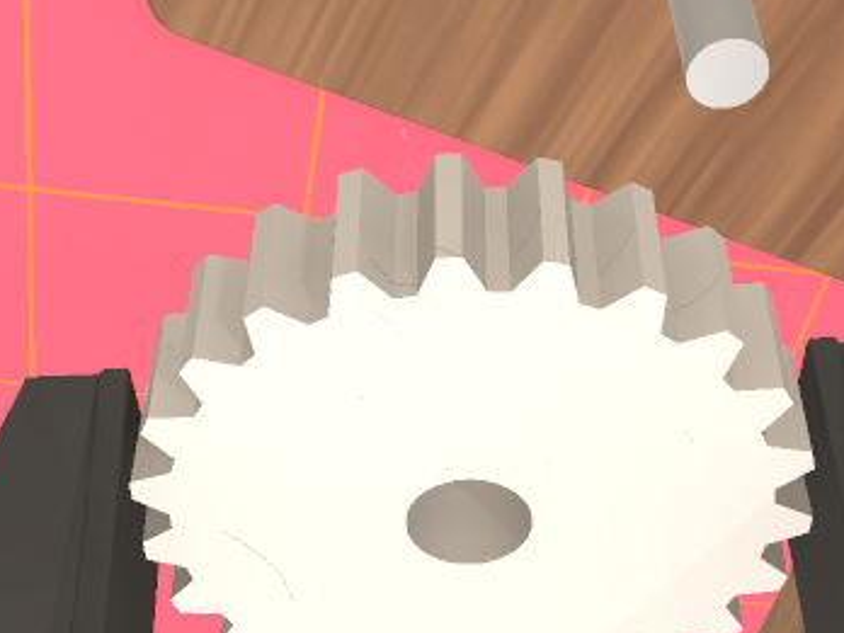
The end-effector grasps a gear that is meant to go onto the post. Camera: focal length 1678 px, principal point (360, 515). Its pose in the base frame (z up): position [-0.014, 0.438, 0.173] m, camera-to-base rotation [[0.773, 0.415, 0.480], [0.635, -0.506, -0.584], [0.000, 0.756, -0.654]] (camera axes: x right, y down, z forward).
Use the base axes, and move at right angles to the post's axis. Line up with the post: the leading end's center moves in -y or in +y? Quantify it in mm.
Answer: 22.2 mm +y
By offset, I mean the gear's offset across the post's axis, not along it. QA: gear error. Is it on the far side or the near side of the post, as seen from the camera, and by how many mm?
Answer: Far side, 5.3 mm
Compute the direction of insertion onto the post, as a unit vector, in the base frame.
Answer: [0.00, 0.00, -1.00]
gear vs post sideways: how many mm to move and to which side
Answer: 24.0 mm, right
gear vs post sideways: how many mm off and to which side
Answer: 24.0 mm, left
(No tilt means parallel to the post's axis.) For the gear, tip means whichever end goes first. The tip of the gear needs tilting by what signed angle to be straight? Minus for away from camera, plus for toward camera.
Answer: +2°
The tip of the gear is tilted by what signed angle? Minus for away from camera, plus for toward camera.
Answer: -2°
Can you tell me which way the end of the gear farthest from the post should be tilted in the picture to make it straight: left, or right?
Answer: Right
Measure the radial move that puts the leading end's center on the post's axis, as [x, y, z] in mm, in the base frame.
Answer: [10.5, 22.2, 0.0]
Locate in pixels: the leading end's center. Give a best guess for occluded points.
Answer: (467, 418)
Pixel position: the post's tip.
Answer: (727, 74)
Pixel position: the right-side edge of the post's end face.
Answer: (769, 66)
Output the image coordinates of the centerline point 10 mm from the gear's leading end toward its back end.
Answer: (468, 516)
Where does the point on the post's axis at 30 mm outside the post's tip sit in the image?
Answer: (788, 321)
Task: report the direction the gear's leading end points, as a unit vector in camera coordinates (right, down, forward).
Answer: [0.03, -0.74, 0.67]
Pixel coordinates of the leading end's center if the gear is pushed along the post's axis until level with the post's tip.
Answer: (453, 176)
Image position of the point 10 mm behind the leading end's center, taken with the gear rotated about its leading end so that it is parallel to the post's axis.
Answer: (473, 519)
